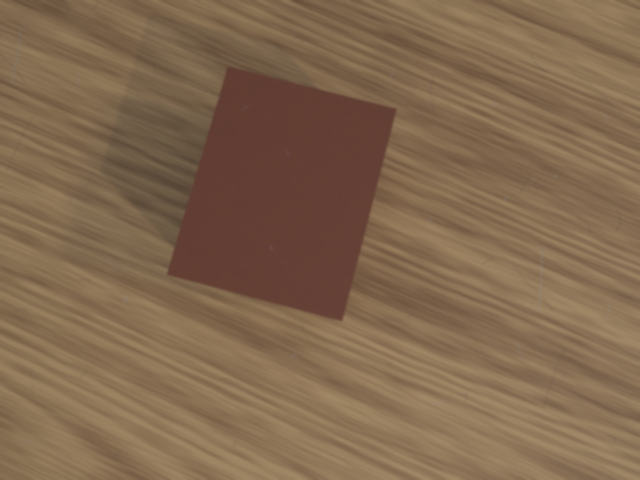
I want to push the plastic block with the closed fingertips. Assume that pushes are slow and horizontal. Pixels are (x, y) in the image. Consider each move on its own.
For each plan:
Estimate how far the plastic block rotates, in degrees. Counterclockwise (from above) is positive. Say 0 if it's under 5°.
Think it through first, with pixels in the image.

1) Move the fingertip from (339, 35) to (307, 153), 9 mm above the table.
Center of mass: (289, 205)
Looking along the push, its line passes 1 mm right of the center of mass.
That leaves almost no lever to turn it.
Answer: 0

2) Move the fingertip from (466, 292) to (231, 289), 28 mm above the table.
Center of mass: (289, 205)
Looking along the push, its line passes 29 mm left of the center of mass.
Pushing on the left turns it clockwise.
Answer: -38
